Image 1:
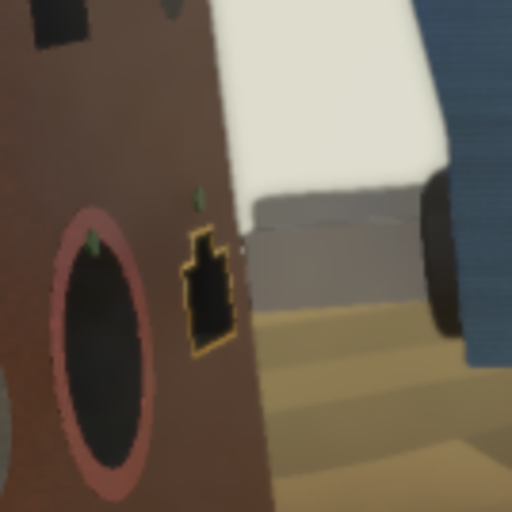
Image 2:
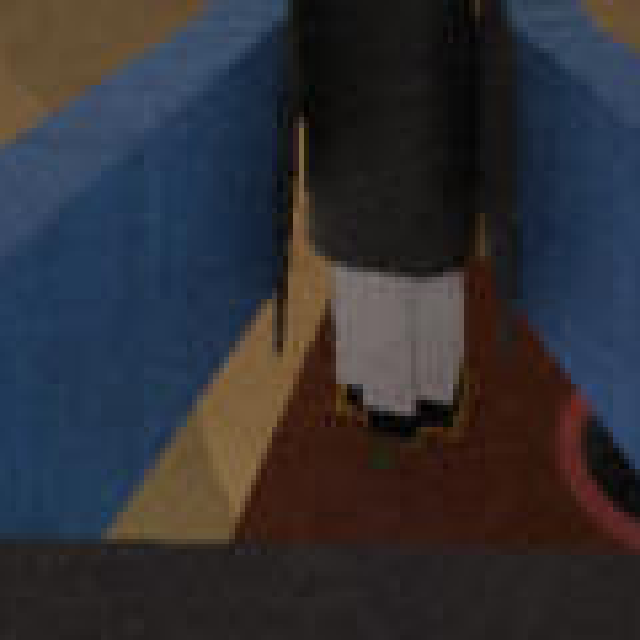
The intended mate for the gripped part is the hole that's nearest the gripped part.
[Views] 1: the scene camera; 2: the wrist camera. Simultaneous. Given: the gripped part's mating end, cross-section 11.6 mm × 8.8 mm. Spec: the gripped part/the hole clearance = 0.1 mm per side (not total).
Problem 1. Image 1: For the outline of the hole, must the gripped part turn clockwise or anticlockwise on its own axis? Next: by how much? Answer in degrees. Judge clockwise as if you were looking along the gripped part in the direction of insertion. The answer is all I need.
0°
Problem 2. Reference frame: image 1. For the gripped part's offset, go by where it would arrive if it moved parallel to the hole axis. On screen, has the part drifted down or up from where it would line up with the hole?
Up
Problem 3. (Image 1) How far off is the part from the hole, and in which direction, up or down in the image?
2.7 mm up
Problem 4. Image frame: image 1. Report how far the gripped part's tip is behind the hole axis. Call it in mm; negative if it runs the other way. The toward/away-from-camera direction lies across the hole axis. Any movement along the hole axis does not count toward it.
-0.9
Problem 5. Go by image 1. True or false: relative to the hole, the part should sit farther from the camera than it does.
True
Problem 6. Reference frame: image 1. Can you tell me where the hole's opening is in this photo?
[209, 301]
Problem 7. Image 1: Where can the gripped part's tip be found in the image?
[263, 263]
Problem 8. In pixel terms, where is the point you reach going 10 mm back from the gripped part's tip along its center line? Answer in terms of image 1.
[382, 254]
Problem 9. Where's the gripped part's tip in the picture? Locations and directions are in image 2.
[401, 369]
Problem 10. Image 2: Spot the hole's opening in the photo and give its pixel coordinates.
[403, 392]
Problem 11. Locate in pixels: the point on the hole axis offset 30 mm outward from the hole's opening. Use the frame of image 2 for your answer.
[401, 119]
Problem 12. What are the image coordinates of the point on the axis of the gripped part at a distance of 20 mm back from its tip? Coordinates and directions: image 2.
[394, 180]
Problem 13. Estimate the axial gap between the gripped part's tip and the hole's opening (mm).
5.1 mm
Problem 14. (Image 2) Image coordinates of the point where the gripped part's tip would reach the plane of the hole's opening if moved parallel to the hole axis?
[402, 415]
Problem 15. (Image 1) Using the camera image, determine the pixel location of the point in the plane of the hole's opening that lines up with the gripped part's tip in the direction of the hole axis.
[203, 268]
